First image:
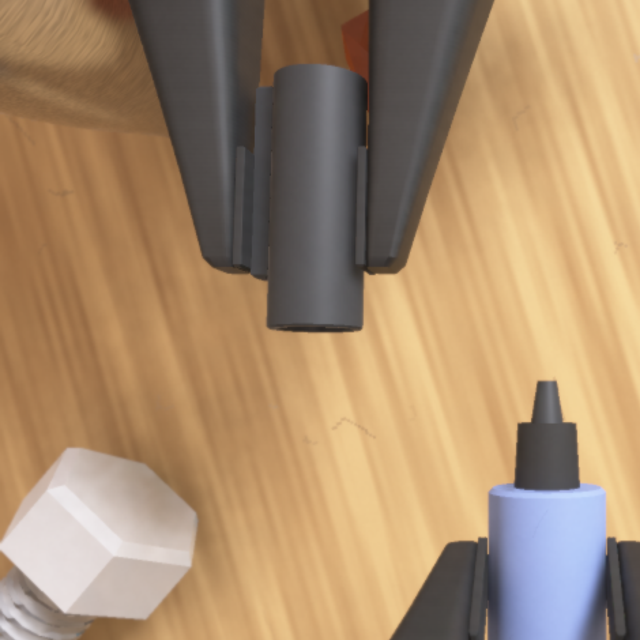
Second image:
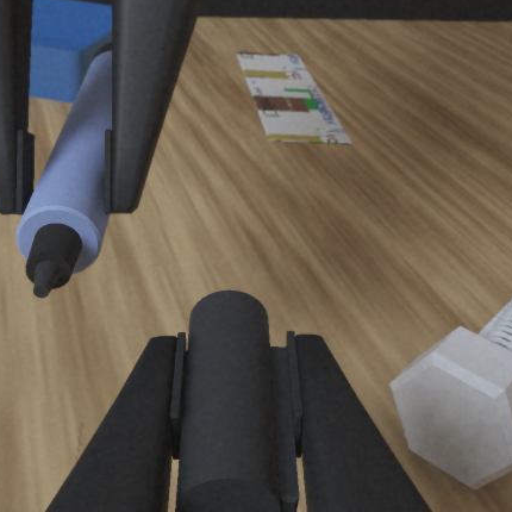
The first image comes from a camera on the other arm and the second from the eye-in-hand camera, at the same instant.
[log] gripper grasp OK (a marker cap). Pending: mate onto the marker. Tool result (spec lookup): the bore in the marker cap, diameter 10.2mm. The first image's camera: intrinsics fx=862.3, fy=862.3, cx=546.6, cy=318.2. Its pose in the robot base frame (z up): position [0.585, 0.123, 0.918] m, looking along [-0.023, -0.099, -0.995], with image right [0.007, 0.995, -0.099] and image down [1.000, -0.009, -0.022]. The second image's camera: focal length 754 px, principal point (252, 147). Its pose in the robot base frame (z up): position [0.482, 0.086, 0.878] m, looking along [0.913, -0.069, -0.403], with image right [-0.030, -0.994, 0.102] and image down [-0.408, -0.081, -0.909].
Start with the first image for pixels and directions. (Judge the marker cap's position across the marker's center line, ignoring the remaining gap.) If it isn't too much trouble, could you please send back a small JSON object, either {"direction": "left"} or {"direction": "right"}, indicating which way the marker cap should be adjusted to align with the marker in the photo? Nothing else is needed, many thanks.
{"direction": "right"}

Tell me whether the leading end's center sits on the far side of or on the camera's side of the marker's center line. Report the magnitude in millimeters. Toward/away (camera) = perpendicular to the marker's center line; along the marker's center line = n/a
5 mm to the far side

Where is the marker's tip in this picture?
(547, 380)

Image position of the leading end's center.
(315, 329)

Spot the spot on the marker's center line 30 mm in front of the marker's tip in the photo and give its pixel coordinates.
(547, 167)

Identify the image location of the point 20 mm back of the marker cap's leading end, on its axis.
(318, 188)

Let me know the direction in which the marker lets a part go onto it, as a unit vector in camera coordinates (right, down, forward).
[0.00, 1.00, -0.09]

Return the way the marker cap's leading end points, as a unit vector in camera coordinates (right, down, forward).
[0.00, 1.00, -0.09]

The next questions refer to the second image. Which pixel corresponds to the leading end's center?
(229, 320)

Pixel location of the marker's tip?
(41, 291)

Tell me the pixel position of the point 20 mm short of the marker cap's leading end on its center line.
(228, 415)

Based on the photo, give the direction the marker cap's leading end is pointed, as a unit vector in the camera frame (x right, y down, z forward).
[-0.02, -0.47, 0.88]

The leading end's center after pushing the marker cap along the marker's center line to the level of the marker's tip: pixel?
(229, 293)

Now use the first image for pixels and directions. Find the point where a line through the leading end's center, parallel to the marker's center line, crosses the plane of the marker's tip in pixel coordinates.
(314, 380)
